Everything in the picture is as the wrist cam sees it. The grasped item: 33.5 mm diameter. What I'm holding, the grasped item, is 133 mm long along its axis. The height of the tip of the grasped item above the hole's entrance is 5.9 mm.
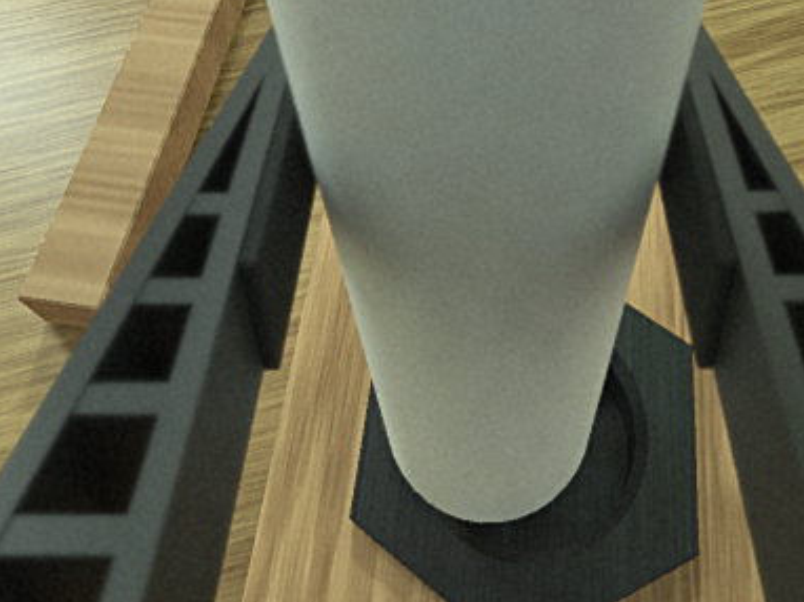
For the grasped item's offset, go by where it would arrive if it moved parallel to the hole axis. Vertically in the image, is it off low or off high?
High
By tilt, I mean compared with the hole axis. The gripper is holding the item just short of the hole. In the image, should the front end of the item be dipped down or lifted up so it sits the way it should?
up
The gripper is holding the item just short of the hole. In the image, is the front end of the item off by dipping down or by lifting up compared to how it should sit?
down
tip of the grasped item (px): (488, 408)
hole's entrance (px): (528, 427)
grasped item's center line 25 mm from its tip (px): (488, 353)
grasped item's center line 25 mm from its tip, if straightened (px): (484, 365)
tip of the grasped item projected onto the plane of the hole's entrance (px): (489, 417)
